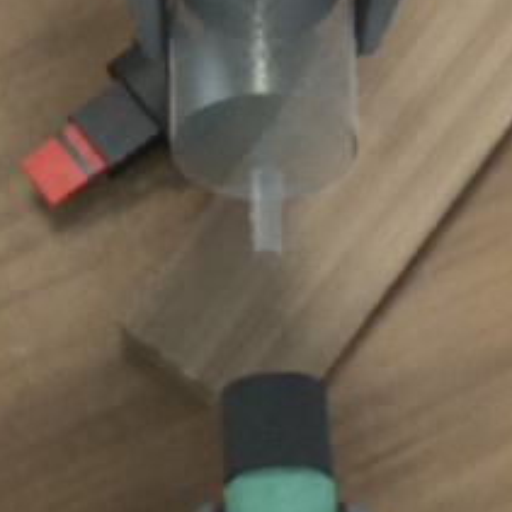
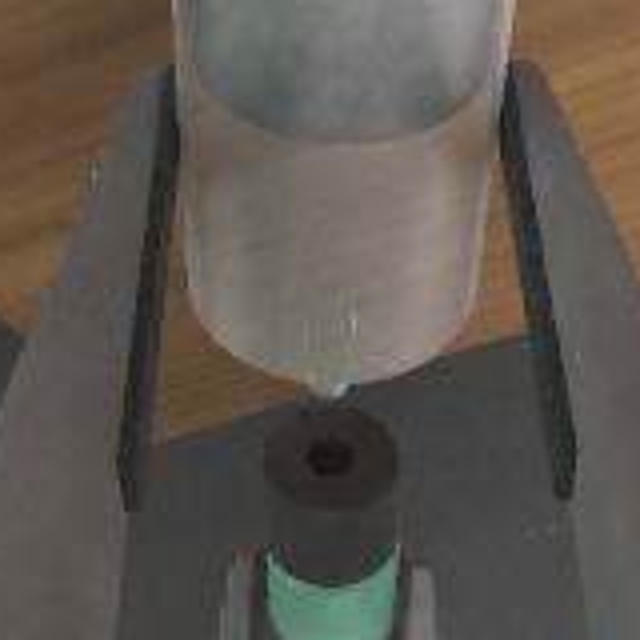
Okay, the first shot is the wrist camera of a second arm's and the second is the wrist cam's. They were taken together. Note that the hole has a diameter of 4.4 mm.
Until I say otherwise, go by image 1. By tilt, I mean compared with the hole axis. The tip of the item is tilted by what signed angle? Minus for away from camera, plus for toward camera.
-2°
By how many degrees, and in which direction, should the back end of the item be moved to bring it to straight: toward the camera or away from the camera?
2°, away from the camera
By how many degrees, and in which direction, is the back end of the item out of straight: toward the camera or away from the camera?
2°, toward the camera
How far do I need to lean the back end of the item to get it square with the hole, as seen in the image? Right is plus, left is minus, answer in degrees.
-2°
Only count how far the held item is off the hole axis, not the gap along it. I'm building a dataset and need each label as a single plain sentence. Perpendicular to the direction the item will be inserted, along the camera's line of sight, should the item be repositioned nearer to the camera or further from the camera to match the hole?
It should be repositioned further from the camera.
